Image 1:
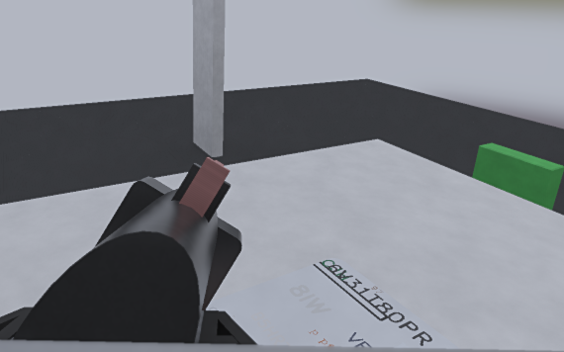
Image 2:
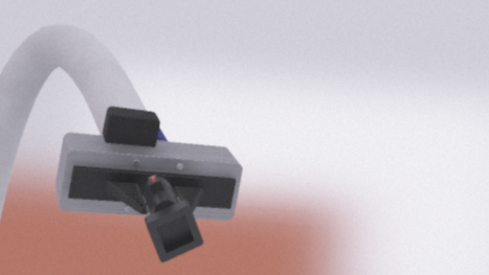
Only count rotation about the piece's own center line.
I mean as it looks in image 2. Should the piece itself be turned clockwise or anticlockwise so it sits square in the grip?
Clockwise
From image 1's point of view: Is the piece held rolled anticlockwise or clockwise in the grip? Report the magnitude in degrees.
Clockwise, 30°
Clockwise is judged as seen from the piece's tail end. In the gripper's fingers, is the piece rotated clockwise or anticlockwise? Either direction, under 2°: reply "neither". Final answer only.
Clockwise
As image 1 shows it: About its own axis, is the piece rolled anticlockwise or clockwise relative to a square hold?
Clockwise
